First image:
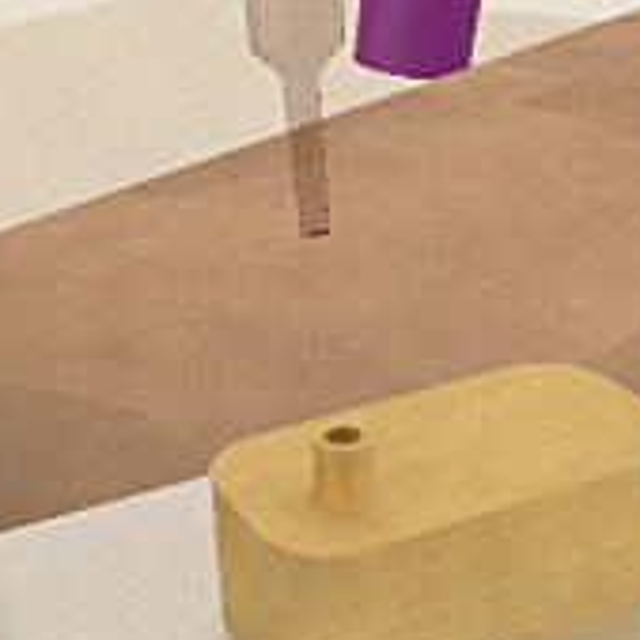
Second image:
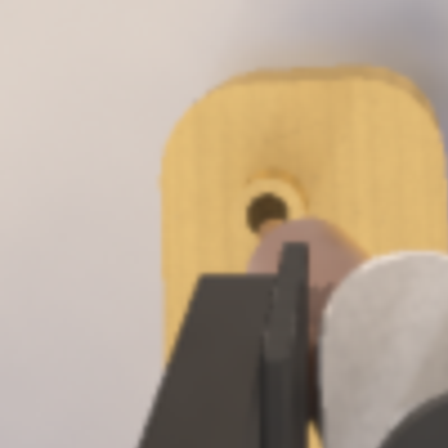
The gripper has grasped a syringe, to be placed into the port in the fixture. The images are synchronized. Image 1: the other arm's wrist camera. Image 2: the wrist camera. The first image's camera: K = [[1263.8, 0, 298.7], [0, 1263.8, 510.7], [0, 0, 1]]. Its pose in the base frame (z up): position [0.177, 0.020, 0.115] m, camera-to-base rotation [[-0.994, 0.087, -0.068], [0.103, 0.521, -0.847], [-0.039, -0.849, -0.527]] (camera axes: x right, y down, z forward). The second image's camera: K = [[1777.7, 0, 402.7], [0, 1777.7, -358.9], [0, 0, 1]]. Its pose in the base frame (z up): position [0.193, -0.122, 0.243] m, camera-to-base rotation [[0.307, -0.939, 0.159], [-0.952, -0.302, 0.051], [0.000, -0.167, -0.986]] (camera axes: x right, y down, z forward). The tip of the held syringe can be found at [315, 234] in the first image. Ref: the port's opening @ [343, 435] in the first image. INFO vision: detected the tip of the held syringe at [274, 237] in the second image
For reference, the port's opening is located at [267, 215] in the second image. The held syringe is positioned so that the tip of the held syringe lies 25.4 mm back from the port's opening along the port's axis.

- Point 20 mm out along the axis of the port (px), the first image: [339, 283]
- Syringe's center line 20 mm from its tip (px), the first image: [298, 49]
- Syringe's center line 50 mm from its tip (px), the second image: [371, 370]
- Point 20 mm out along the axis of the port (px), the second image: [252, 246]
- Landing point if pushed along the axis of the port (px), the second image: [291, 199]
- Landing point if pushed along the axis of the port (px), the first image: [322, 430]
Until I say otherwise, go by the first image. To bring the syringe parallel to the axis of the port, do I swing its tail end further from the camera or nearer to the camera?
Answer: Nearer
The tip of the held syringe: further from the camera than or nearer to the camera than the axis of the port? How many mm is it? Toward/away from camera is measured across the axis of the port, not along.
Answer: Further, 1.7 mm
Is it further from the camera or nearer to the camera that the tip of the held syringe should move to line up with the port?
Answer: Nearer
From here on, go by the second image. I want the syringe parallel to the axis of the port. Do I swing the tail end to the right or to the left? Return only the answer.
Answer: Left
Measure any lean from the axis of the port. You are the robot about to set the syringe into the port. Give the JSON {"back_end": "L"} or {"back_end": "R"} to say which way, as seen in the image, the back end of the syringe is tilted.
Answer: {"back_end": "R"}
